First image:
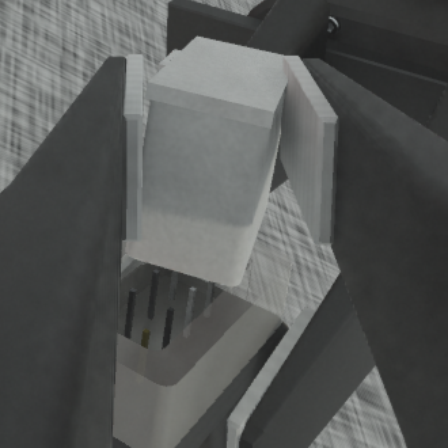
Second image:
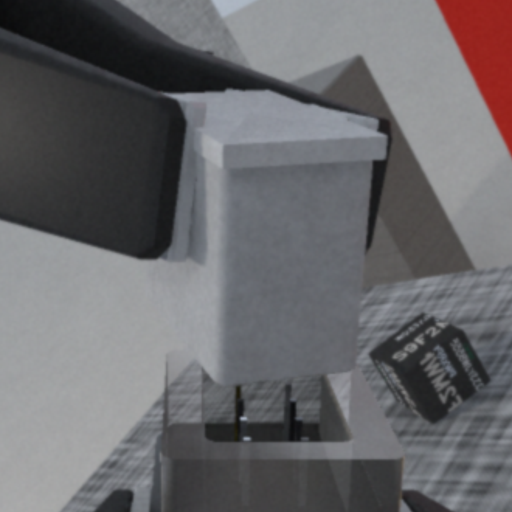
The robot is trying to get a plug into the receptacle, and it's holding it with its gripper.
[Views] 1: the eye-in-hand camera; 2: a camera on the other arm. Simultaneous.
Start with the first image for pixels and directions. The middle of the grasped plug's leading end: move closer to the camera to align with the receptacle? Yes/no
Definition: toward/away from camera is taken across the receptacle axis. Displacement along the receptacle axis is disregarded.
Yes

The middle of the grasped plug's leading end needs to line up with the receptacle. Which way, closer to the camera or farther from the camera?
Closer

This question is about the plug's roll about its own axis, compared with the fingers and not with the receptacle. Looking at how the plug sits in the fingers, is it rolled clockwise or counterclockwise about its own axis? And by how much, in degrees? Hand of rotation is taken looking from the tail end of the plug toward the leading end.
15 deg clockwise

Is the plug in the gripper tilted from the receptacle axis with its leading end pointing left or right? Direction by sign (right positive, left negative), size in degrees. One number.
-2

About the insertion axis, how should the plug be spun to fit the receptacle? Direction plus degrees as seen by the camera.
CW 17°

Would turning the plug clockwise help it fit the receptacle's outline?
Yes.

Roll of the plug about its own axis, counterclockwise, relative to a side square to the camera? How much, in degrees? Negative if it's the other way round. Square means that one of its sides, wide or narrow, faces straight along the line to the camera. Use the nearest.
-7

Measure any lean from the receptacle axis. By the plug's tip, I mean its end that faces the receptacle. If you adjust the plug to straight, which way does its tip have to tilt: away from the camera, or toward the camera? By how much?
Away from the camera, 5 degrees
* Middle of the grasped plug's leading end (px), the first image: (201, 228)
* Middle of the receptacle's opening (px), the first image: (164, 279)
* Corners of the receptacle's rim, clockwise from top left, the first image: (60, 302), (169, 221), (256, 259), (157, 354)
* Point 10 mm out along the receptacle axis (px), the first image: (173, 214)
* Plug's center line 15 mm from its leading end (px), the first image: (220, 123)
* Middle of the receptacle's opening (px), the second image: (269, 396)
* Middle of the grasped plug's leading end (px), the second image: (242, 330)
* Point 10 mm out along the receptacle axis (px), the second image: (272, 308)
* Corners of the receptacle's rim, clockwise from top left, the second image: (201, 359), (320, 359), (355, 442), (205, 442)
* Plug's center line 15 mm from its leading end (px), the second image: (246, 190)
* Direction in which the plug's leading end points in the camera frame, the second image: [-0.01, 0.91, 0.42]
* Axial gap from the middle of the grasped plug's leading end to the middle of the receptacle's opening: 8.2 mm
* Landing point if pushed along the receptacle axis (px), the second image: (241, 403)
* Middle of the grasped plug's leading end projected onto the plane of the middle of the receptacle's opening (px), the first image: (193, 282)
